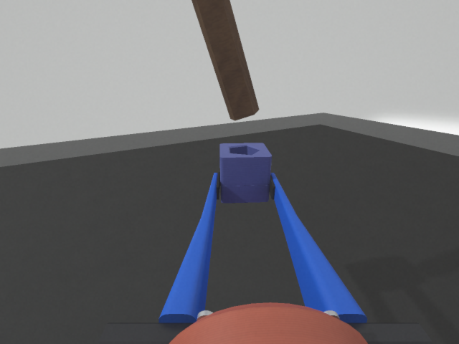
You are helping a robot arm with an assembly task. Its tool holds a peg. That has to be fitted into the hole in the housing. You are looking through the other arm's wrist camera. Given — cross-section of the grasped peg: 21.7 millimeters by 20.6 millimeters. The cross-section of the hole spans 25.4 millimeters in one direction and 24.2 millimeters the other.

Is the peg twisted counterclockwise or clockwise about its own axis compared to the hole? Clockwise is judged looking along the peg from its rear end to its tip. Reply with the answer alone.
Counterclockwise
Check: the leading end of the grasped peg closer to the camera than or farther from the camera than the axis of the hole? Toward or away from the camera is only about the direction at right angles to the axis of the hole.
Closer
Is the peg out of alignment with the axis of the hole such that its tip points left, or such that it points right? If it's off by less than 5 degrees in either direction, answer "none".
Right
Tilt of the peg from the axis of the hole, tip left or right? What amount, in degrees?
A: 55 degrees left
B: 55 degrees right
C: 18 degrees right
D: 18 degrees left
C
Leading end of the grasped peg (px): [244, 115]
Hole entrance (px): [243, 149]
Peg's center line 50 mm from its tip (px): [221, 36]
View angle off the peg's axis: 80 degrees
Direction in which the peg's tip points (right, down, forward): [0.31, 0.87, 0.38]
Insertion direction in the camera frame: [0.00, 0.92, 0.39]
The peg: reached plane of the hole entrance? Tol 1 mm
No
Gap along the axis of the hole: 28.2 mm
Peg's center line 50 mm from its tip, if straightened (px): [246, 32]
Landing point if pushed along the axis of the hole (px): [243, 153]
